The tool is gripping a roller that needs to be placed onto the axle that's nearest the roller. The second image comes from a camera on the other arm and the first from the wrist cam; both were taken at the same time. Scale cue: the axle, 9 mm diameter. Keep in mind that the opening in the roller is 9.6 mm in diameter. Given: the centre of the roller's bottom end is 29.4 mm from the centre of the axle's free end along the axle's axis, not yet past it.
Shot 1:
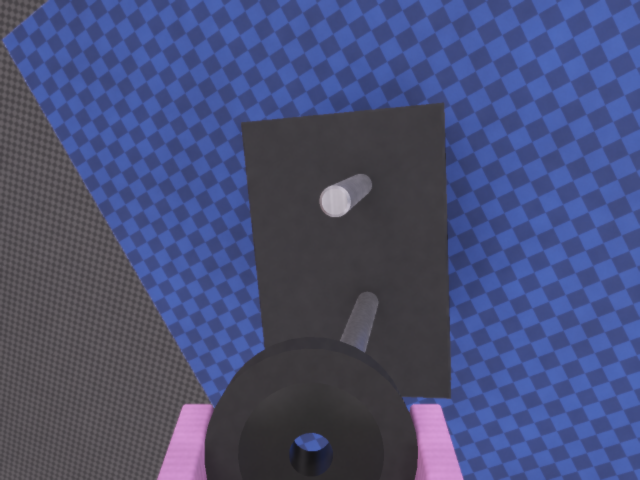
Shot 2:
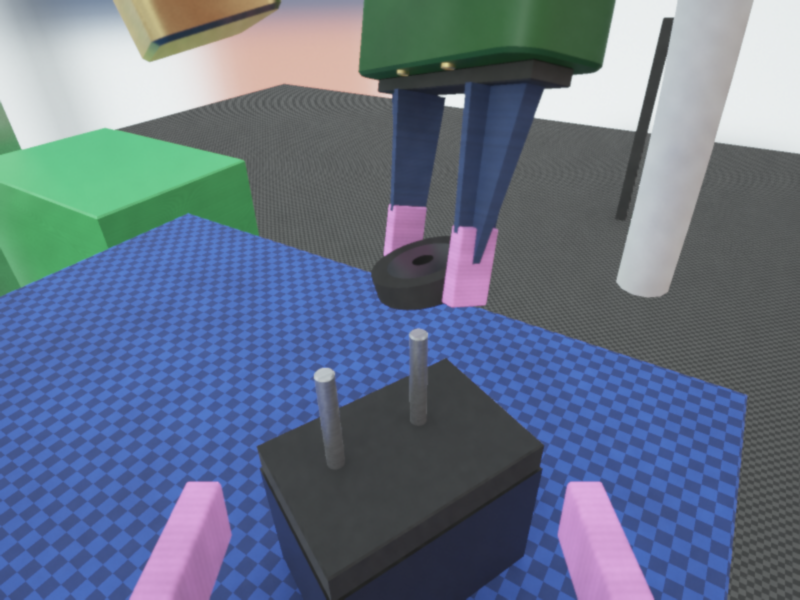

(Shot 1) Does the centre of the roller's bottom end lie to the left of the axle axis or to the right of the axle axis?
left
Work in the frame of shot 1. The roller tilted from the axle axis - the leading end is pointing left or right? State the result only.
left
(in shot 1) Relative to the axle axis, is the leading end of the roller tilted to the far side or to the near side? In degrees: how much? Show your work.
Leading end at [311, 431]
10 mm back along its center line: [311, 452]
If it were straight, that would be at [301, 458]
The difference has a component of 8.8 px to the near side
At about 3.86 px/mm, that's 8.8 / 3.86 = 2.3 mm
Its rear end leans asin(2.3 / 10) = 13° that way, so its leading end points to the far side
Answer: far side, 13°
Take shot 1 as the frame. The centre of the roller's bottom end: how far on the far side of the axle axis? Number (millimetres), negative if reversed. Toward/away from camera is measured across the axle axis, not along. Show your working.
Shot 1: leading end at [311, 431], axle at [345, 365]
Shot 2: leading end at [429, 282], axle at [418, 333]
Let g be the gap along the axis, d the offset away from shot 1's camera, and s the offset to the right in shot 1
s ≈ -2.5 mm
In shot 1 it looks 17.4 mm out along the axis: 0.47 g + 0.88 d + 0.02 s = 17.4
In shot 2 it looks 22.2 mm out along the axis: 0.79 g + 0.14 d + 0.6 s = 22.2
Solving: g = 29.3 mm, d = 4.2 mm
Answer: 4.2
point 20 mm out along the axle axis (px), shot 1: [333, 400]
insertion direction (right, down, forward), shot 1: [0.21, -0.20, 0.96]
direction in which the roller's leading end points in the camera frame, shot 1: [0.00, -0.03, 1.00]
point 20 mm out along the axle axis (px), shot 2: [418, 298]
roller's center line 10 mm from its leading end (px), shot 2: [423, 262]
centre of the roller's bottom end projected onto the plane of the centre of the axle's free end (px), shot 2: [428, 335]
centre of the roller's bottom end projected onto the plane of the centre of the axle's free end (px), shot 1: [334, 373]
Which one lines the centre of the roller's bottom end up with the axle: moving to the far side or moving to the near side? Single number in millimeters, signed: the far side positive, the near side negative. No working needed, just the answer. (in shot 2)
1.5
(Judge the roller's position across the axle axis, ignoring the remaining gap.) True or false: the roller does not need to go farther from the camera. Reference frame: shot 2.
False
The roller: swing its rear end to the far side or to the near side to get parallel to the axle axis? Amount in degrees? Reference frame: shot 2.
near side, 5°
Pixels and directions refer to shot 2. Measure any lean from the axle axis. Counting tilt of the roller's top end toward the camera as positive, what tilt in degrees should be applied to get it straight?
5°
